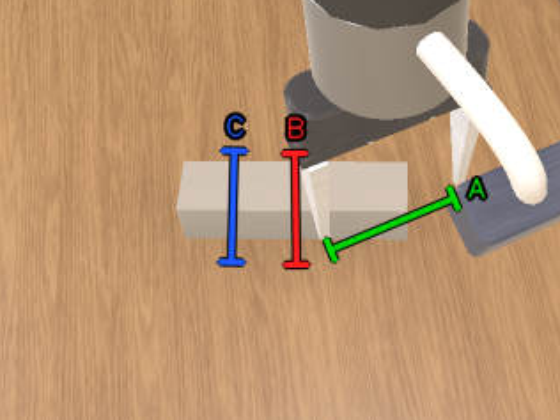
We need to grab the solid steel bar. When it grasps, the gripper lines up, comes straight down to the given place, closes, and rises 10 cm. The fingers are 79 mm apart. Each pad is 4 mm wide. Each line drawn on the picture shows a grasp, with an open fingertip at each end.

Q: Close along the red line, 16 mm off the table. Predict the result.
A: It's held firmly, and lifts cleanly.
